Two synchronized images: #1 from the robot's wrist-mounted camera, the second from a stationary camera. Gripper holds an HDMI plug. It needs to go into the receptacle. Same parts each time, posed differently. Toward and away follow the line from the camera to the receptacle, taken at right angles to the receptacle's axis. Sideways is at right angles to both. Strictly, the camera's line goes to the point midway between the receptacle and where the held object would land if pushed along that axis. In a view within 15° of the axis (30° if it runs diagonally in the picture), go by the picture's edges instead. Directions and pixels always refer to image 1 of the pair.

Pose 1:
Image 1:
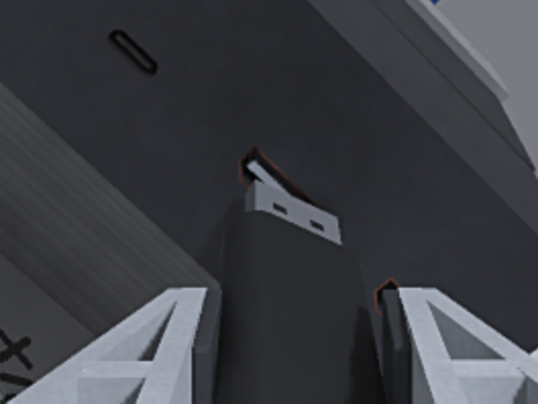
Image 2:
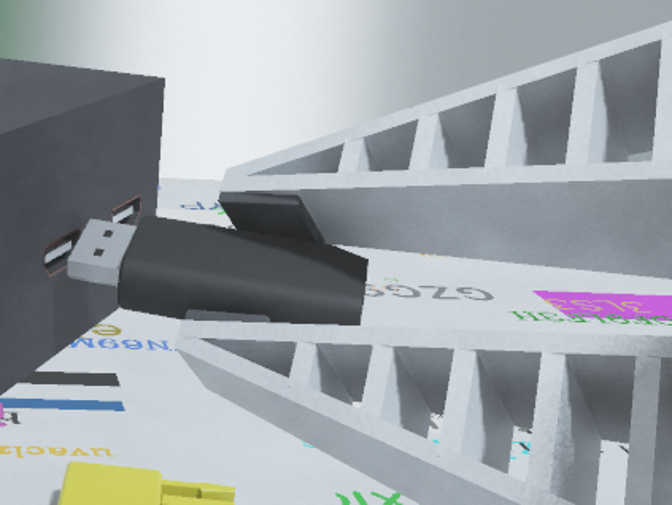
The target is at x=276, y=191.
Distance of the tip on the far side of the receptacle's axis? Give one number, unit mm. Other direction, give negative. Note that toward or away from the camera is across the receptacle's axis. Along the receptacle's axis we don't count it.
1.7

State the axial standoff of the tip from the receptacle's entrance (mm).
1.6 mm

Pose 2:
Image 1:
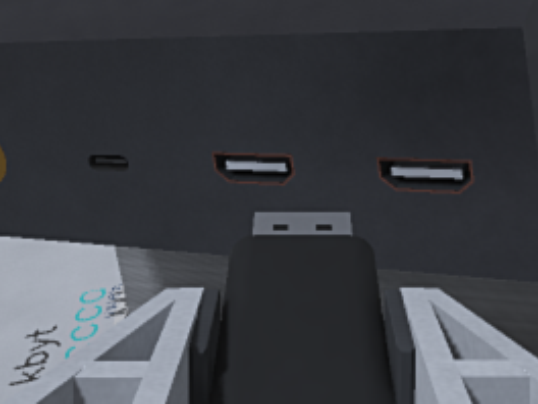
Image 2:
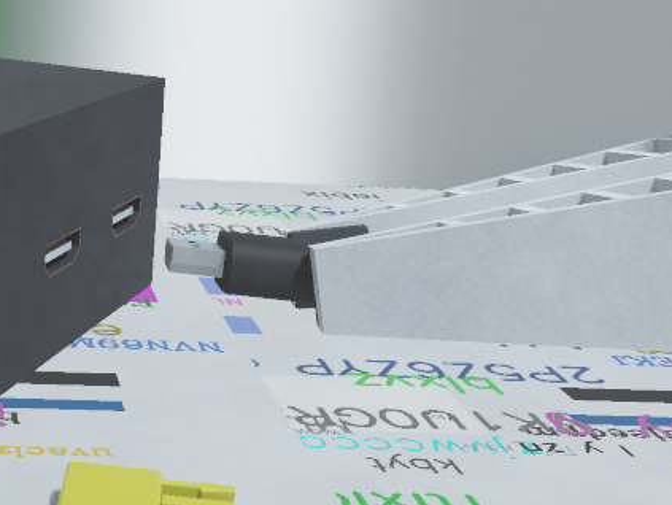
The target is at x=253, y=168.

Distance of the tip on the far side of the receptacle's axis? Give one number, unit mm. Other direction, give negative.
-8.6

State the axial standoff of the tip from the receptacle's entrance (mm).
13.4 mm
